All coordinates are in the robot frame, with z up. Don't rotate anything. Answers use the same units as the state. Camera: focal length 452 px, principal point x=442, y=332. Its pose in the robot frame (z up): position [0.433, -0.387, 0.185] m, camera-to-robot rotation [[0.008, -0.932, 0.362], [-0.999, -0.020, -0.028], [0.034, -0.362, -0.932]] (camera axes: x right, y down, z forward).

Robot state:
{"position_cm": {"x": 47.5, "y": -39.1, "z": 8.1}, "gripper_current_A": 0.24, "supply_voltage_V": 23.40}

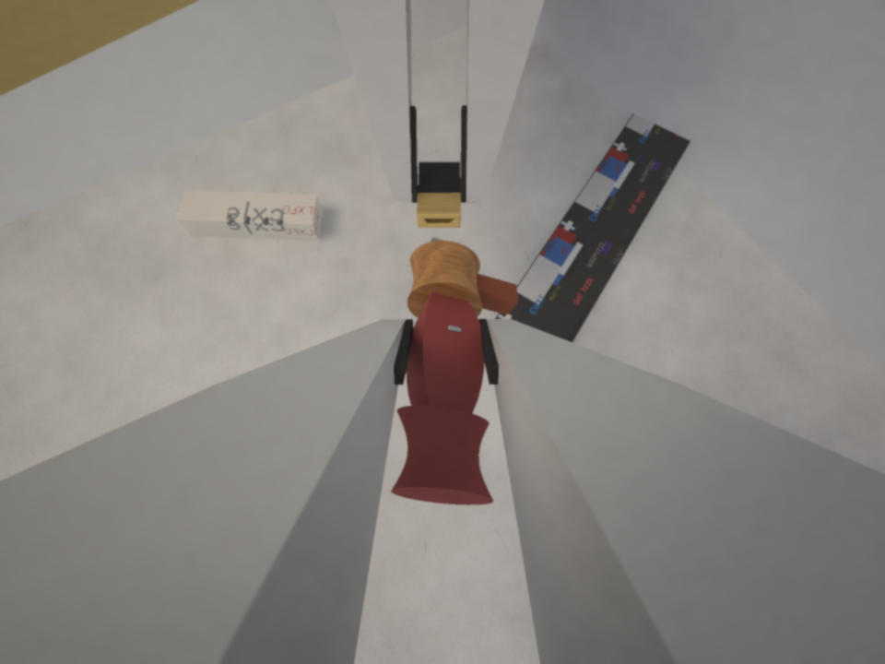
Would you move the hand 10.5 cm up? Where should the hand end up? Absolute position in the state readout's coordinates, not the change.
{"x": 47.5, "y": -39.1, "z": 18.6}
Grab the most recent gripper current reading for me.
0.24 A
